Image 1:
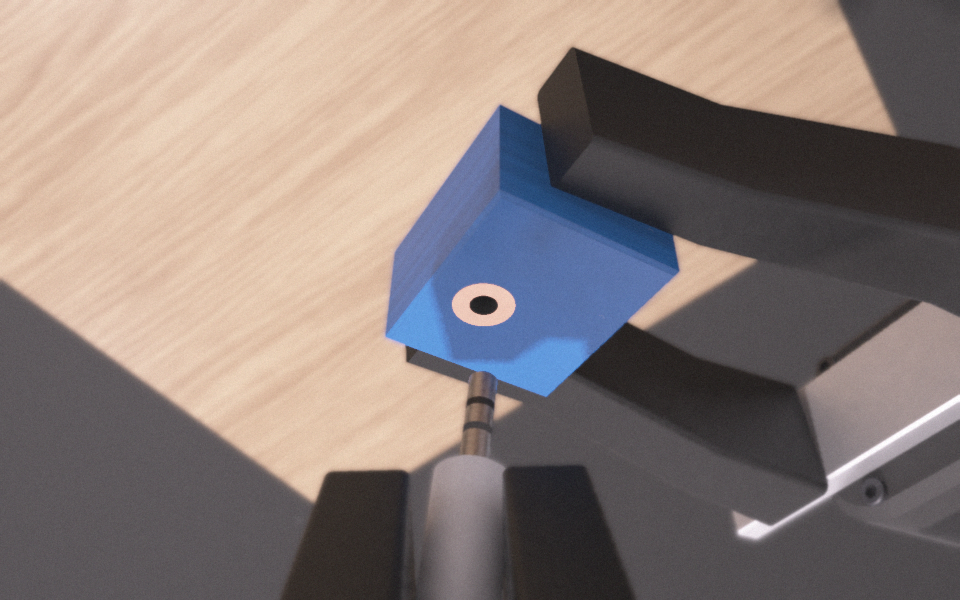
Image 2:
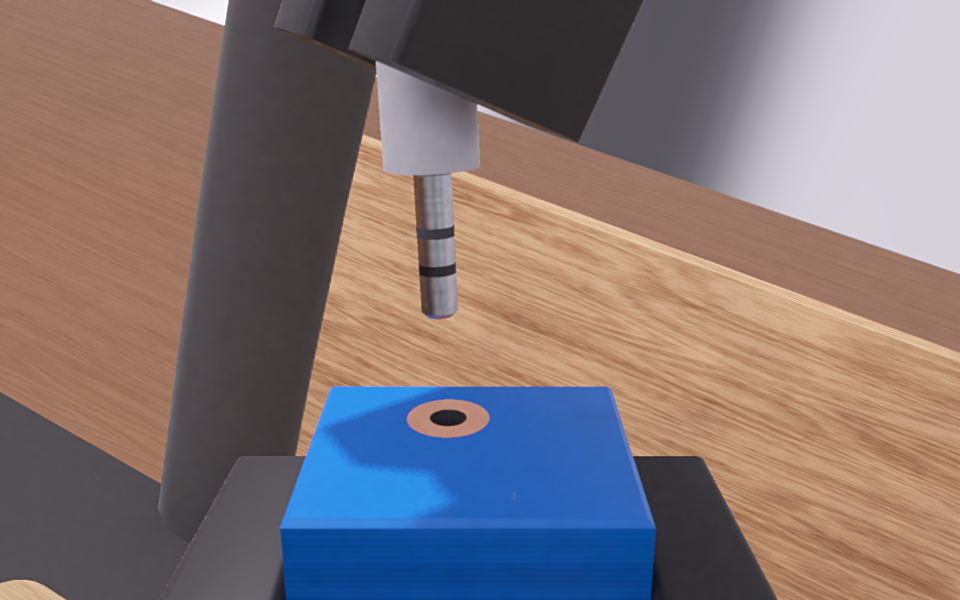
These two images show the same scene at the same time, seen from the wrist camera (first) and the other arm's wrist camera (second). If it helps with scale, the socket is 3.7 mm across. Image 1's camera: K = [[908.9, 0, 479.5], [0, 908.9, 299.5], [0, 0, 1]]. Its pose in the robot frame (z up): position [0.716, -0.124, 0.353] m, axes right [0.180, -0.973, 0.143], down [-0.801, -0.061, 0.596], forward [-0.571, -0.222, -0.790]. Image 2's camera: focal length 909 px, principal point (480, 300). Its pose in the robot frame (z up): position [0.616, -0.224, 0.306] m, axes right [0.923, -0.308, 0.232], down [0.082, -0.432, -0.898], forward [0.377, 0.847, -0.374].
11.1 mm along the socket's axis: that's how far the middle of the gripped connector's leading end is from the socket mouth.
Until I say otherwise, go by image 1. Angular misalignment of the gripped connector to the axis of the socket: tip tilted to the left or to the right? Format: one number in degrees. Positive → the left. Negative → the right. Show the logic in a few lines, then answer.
Tip at (483, 377)
20 mm back along its center line: (466, 525)
If it were straight, that would be at (481, 525)
The difference has a component of 14.4 px to the left
At about 9.38 px/mm, that's 14.4 / 9.38 = 1.5 mm
Its back end leans asin(1.5 / 20) = 4° that way, so its tip points to the right
So: -4
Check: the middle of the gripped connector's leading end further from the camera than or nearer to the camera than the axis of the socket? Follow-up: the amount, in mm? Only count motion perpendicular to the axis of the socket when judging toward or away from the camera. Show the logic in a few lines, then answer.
Image 1: tip at (483, 377), socket at (483, 305)
Image 2: tip at (440, 315), socket at (448, 418)
Let g be the gap along the axis, d the offset away from image 1's camera, and s the offset to the right in image 1
s ≈ 0.1 mm
In image 1 it looks 8.7 mm out along the axis: 0.74 g + 0.67 d = 8.7
In image 2 it looks 9.7 mm out along the axis: 0.89 g - 0.21 d - 0.41 s = 9.7
Solving: g = 11.1 mm, d = 0.7 mm
So: Further, 0.7 mm
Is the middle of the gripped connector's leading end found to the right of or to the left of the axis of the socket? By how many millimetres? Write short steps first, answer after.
Tip at (483, 377), socket at (483, 305)
Gap along the axis ≈ 11.1 mm
Pushed straight in, it lands at (484, 309)
Its miss has a component of 1.0 px to the right
Scale that way ≈ 7.73 px/mm
Offset = 1.0 / 7.73 = 0.1 mm
So: Right, 0.1 mm
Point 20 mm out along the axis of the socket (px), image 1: (481, 434)
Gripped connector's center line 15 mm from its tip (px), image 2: (431, 156)
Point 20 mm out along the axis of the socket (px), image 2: (445, 223)
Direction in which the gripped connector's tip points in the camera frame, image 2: [0.04, 0.96, 0.28]
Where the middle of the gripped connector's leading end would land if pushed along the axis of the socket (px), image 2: (441, 420)
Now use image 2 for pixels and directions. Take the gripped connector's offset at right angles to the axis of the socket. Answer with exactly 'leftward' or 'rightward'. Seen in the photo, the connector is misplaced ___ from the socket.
leftward
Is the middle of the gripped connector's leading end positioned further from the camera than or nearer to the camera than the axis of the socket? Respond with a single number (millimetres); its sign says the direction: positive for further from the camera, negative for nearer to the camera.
-0.5
